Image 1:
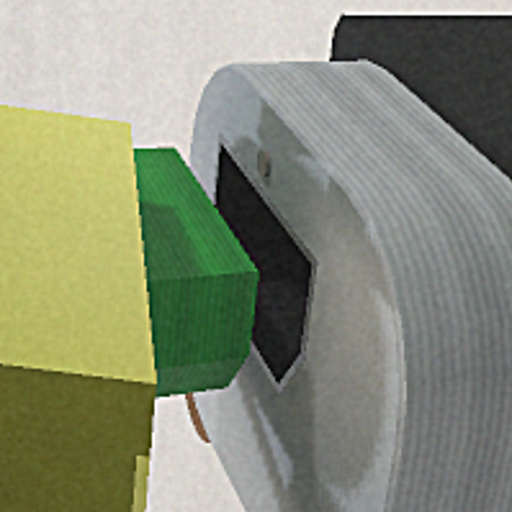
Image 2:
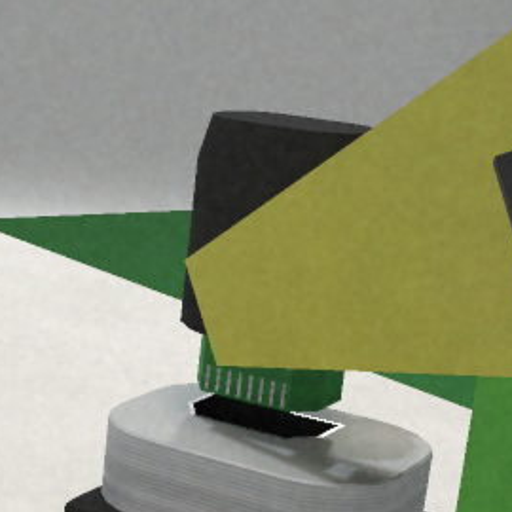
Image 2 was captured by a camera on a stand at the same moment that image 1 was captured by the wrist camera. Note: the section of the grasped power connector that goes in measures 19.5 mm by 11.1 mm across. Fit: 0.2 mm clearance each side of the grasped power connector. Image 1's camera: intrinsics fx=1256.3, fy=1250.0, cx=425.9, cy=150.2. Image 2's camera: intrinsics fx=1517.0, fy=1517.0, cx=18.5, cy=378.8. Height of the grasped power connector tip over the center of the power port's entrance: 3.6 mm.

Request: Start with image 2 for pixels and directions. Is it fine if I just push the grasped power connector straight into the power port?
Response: Yes. It's lined up and straight, so push it straight in.
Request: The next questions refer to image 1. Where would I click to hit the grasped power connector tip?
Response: (208, 271)
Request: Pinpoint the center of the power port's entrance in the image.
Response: (255, 267)
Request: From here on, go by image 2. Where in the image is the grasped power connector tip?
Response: (260, 394)
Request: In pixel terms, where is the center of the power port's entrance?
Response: (257, 417)
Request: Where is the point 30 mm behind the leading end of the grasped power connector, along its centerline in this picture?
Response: (286, 184)
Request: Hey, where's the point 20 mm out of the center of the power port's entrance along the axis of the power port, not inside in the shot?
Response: (274, 281)
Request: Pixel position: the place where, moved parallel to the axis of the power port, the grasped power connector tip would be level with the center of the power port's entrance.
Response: (257, 417)
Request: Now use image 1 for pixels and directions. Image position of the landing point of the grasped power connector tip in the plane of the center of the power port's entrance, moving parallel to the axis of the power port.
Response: (255, 266)
